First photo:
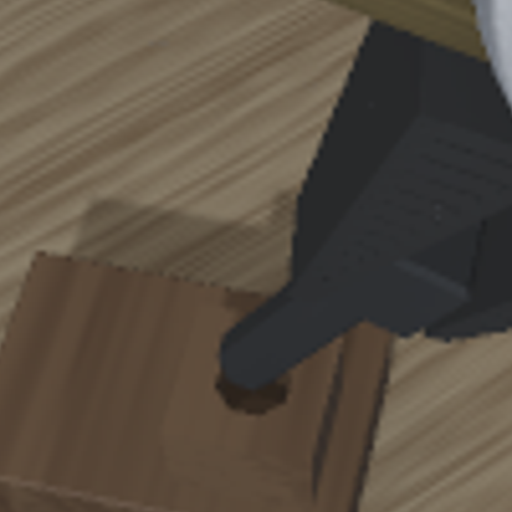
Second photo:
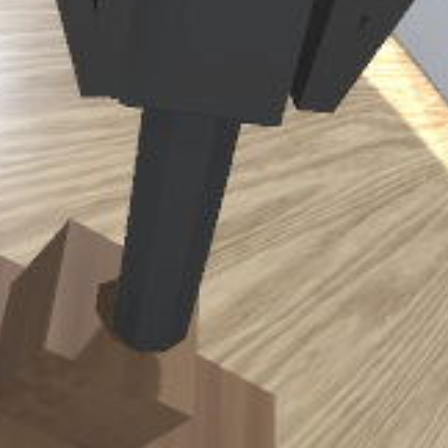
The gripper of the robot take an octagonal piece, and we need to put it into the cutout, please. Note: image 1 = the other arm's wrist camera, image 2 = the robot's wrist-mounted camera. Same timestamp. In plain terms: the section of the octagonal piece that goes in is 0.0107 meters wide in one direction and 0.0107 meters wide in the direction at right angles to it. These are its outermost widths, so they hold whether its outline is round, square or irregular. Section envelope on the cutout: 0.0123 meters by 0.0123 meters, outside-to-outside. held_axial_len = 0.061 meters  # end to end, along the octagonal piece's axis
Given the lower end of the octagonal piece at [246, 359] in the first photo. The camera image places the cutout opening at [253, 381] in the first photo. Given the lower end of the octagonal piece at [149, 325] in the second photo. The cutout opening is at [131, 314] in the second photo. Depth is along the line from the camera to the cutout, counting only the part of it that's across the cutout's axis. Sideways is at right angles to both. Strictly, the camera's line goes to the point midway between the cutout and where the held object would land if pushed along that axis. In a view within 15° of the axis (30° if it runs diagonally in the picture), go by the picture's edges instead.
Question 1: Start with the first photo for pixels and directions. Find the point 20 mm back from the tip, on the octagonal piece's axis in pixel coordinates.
[299, 320]
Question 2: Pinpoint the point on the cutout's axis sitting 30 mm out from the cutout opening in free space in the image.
[246, 287]
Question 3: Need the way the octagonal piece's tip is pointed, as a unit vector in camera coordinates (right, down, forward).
[-0.46, 0.31, 0.84]
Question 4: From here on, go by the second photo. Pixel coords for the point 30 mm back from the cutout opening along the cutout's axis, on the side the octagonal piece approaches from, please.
[266, 201]
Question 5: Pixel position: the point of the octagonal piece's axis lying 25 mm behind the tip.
[175, 196]
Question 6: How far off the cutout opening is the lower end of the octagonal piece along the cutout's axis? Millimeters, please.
2.5 mm
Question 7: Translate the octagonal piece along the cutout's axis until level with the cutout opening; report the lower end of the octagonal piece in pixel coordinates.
[139, 333]
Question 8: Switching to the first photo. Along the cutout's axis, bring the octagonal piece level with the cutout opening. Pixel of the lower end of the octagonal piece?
[247, 366]
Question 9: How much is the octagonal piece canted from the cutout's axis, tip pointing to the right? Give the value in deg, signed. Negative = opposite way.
-26
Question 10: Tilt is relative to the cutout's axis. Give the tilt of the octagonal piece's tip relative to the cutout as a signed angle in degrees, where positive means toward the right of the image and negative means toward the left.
-26°
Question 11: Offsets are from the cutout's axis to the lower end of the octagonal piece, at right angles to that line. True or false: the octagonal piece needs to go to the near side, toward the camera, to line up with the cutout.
True
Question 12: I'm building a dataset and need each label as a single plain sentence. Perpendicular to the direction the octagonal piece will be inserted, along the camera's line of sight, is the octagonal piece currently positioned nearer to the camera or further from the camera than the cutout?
It is positioned further from the camera.
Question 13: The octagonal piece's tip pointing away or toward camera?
away
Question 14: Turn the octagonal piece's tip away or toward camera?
toward
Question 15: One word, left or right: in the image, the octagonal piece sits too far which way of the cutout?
left
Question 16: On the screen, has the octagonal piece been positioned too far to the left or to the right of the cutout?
It has been positioned too far to the left.
